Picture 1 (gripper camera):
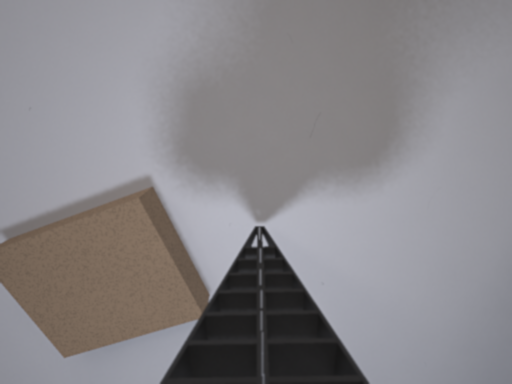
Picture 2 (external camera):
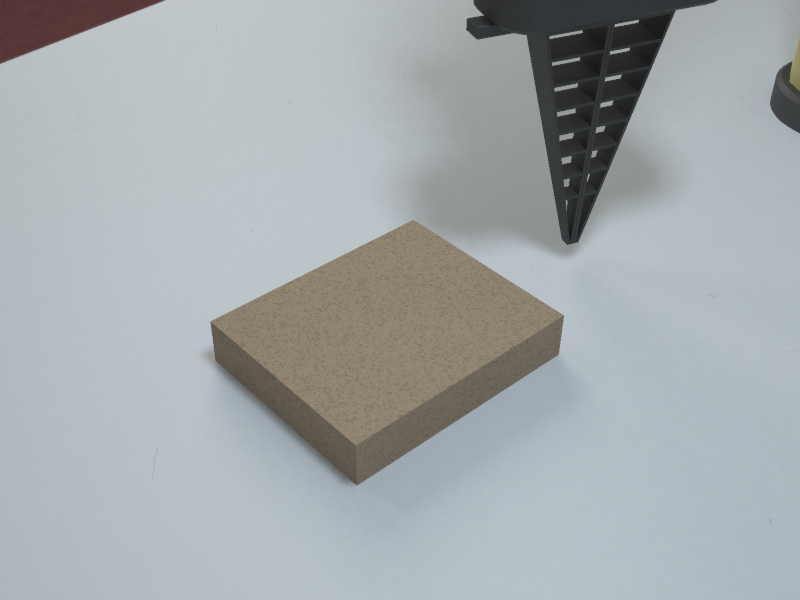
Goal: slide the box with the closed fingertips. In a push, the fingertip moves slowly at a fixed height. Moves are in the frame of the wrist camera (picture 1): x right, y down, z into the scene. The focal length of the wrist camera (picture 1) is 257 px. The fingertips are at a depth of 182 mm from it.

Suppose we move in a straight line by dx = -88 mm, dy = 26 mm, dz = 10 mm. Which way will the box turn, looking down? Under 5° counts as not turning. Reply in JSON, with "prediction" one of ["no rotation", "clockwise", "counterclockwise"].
{"prediction": "no rotation"}

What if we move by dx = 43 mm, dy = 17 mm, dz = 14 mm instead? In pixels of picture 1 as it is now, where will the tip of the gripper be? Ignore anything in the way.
(315, 249)
